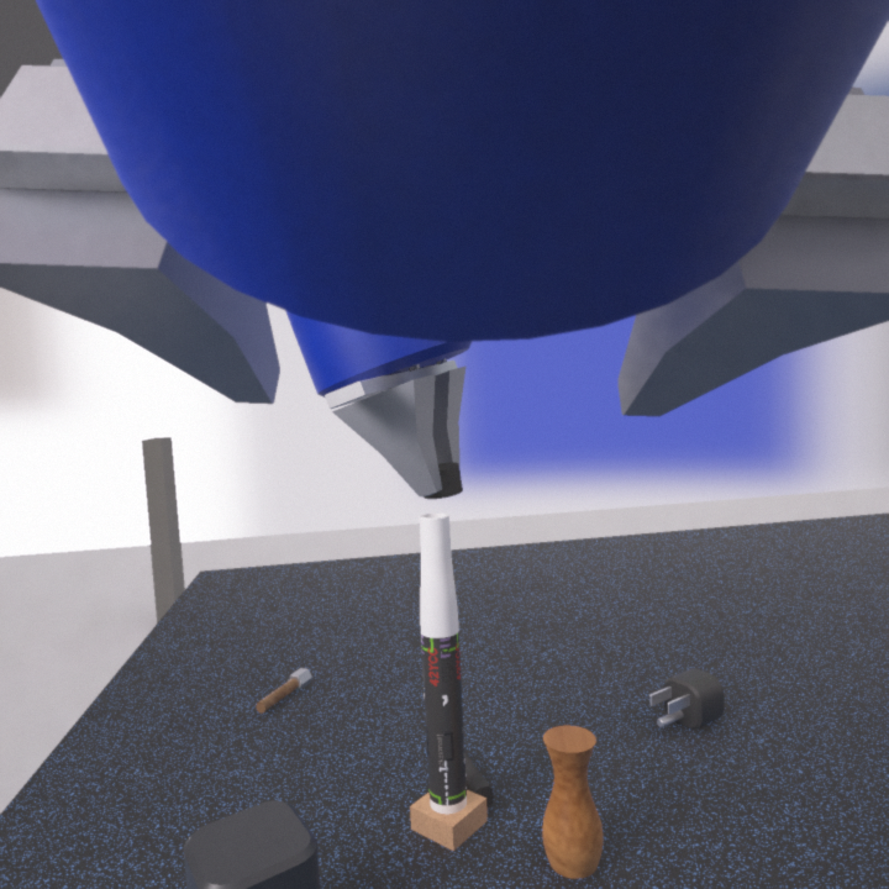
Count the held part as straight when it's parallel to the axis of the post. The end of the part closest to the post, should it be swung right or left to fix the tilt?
It should be swung left.
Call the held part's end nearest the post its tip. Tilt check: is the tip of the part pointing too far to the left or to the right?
right
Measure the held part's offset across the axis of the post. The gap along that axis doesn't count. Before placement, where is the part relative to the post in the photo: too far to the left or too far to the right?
It's too far to the right.
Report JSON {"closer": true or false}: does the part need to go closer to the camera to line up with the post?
{"closer": true}
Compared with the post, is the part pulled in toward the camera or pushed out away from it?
Pushed out
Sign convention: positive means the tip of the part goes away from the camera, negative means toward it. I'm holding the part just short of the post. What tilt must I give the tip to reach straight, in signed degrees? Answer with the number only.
-4
